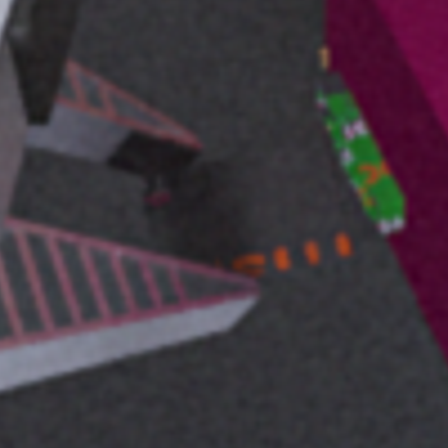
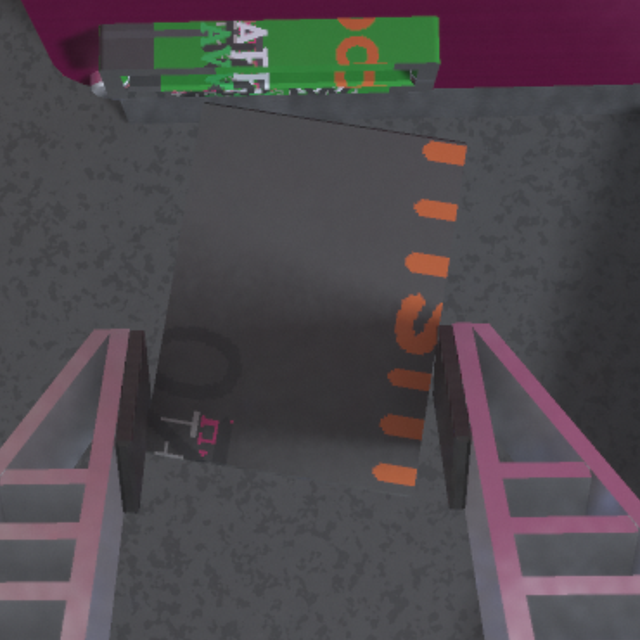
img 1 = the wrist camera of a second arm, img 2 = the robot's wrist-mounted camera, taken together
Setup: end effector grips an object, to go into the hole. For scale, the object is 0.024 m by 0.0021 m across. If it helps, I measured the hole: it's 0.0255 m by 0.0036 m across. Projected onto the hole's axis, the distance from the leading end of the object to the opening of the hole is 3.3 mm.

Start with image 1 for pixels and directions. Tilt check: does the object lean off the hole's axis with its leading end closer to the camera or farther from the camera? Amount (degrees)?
9° closer

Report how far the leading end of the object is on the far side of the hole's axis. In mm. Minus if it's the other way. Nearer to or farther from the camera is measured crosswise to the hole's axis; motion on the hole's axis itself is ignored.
-1

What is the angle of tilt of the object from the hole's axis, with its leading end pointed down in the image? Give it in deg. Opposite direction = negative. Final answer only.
6

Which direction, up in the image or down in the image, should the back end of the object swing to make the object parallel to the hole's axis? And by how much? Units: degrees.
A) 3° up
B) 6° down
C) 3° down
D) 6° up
B

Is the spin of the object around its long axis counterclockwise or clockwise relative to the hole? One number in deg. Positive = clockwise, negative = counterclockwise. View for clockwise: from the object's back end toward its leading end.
0
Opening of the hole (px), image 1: [346, 155]
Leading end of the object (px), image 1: [340, 196]
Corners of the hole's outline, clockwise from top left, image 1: [319, 94], [374, 206], [374, 219], [319, 107]
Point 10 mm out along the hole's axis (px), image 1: [290, 173]
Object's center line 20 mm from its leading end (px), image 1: [221, 222]
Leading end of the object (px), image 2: [334, 124]
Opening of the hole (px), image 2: [269, 81]
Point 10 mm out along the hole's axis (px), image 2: [271, 189]
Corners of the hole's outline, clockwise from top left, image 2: [125, 77], [413, 71], [410, 84], [129, 90]
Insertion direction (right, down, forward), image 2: [-0.01, -0.98, 0.18]
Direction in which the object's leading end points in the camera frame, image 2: [0.17, -0.98, 0.10]
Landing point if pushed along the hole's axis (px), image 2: [333, 88]
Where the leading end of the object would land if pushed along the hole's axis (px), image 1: [358, 190]
